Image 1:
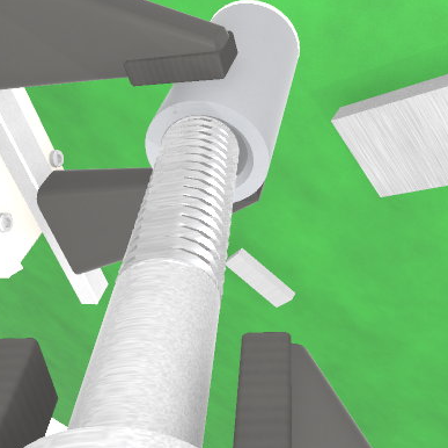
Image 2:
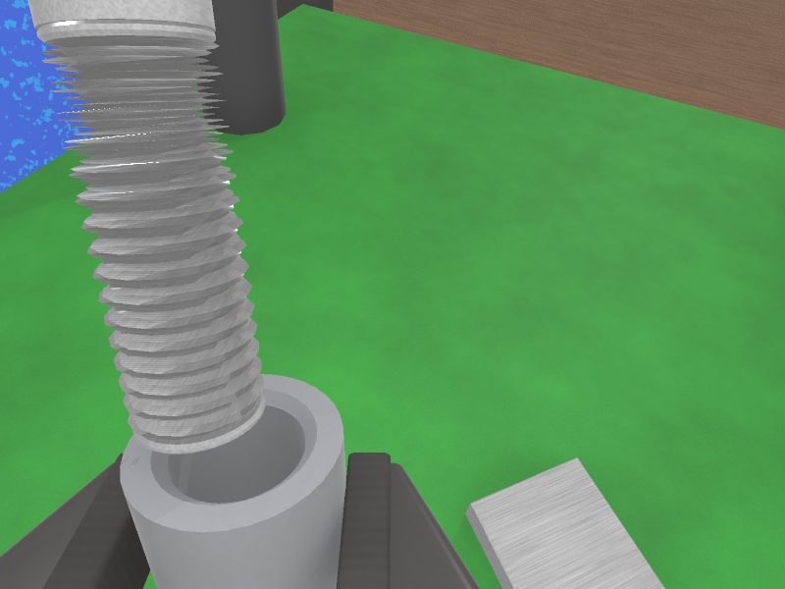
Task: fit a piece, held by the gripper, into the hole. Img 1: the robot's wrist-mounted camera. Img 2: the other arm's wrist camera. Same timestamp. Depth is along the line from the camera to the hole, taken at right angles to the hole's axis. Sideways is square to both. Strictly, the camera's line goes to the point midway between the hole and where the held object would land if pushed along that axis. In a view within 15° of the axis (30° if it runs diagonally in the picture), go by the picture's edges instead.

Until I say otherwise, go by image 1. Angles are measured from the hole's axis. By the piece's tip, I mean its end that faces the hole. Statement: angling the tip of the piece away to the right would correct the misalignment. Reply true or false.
true

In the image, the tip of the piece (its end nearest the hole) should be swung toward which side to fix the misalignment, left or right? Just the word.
right

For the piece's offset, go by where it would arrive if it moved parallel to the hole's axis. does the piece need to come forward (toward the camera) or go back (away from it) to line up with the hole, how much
back, 3.7 mm

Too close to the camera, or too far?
Too close.

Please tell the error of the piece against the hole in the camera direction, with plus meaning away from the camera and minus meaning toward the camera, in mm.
-3.7 mm

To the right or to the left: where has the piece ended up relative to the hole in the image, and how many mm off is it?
To the left, 1.7 mm

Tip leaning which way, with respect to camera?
Away from the camera.

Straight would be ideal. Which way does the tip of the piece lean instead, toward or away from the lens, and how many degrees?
Away from the lens, 6.1°

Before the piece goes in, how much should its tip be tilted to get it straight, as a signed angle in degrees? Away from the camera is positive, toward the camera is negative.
-6.1°
